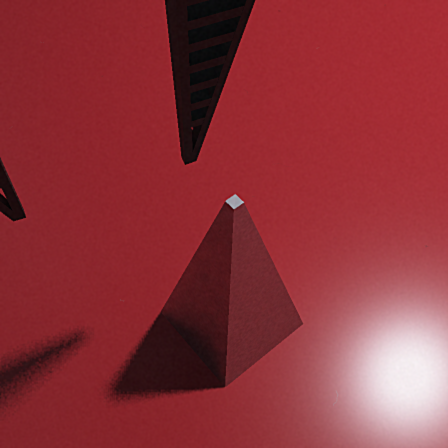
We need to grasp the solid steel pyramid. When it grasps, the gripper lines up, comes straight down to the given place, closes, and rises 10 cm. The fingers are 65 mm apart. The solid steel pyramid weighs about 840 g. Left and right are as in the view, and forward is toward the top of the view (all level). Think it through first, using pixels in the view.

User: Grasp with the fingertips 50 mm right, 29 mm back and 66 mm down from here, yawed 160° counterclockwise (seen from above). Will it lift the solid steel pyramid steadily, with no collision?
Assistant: Open fingertips: [160, 327] and [302, 320]
Their height above the table: 37 mm
Way in: clear.
The fingers overlap it by 22 mm from their tips.
They meet a corner or a slope.
That's too steep for friction to hold.
Answer: No.
